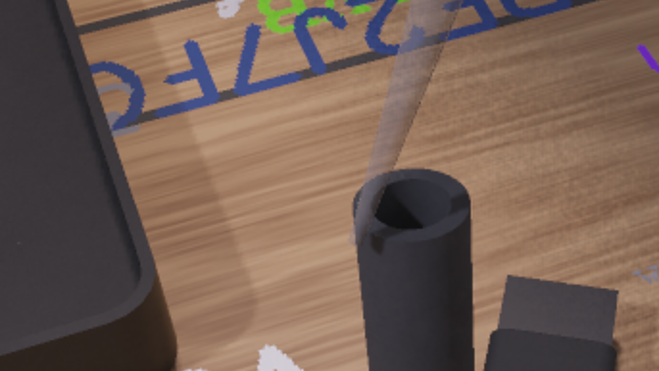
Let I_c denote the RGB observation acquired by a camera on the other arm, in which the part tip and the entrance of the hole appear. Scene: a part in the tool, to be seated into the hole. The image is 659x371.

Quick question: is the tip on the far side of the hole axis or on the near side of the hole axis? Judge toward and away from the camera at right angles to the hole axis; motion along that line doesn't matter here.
Near side

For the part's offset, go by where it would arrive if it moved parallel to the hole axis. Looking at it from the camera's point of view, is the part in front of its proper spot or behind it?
front

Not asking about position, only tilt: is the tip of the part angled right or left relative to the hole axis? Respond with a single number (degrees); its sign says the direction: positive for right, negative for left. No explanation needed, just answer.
-20

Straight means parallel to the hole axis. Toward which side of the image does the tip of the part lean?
Left

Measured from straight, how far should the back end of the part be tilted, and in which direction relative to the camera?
2°, toward the camera

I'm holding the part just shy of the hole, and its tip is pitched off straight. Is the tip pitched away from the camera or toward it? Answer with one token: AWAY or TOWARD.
TOWARD
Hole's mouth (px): [411, 203]
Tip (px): [355, 241]
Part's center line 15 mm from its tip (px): [399, 112]
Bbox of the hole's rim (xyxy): [370, 179, 452, 229]
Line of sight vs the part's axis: 54°
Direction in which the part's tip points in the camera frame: [-0.30, 0.73, 0.61]
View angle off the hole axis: 52°
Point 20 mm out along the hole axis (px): [400, 26]
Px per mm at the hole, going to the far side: 6.2
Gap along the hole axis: 0 mm
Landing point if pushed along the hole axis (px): [355, 244]
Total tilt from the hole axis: 20°
